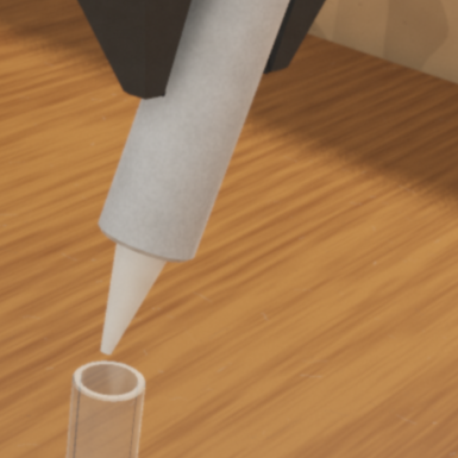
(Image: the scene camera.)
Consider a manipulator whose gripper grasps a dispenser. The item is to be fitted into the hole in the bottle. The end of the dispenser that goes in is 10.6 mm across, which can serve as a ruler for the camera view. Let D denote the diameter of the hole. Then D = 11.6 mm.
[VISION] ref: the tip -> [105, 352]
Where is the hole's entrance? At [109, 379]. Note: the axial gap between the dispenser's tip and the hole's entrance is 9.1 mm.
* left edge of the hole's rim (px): [79, 376]
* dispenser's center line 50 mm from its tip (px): [194, 104]
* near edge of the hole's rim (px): [107, 395]
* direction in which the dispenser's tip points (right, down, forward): [-0.33, 0.90, 0.27]
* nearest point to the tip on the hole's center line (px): [112, 339]
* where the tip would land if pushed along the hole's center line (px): [102, 391]
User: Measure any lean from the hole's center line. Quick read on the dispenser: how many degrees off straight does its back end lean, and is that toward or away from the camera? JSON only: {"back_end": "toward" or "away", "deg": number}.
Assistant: {"back_end": "away", "deg": 13}
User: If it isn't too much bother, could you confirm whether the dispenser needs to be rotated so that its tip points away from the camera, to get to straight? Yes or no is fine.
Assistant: Yes
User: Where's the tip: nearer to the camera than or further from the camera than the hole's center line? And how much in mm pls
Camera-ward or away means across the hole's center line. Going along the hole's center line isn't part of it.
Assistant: nearer, 4.7 mm
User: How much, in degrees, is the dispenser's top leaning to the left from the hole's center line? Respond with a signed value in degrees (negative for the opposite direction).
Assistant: -14
